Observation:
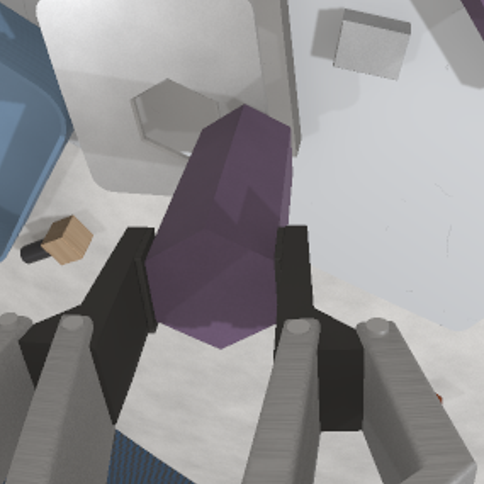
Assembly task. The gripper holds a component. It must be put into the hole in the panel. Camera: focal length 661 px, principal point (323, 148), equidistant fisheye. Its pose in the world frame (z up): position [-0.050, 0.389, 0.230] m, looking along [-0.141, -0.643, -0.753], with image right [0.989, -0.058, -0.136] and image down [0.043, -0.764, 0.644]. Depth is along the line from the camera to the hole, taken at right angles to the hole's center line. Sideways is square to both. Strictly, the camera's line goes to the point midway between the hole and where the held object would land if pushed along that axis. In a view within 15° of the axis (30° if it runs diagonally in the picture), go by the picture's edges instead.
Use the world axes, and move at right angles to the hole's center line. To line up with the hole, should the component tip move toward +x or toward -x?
-x
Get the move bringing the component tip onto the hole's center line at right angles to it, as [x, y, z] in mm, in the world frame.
[-29.9, 3.7, 0.0]
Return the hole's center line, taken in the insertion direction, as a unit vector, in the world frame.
[0.00, 0.00, -1.00]
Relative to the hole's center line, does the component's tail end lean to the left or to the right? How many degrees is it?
0 degrees
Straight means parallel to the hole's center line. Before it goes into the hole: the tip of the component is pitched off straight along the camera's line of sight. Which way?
Away from the lens
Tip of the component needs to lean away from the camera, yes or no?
No
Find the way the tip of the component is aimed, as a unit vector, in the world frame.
[-0.15, -0.29, -0.95]
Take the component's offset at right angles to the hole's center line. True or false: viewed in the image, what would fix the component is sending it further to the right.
False
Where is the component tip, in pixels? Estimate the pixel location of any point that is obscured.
(247, 151)
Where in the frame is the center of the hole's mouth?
(177, 122)
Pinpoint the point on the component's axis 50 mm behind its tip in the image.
(230, 219)
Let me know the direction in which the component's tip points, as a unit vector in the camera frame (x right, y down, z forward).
[0.00, -0.39, 0.92]
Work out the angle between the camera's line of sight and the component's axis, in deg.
24 degrees
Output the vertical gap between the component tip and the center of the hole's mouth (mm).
10.7 mm
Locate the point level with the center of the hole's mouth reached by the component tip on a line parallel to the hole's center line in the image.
(254, 133)
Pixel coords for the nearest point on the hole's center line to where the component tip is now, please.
(169, 140)
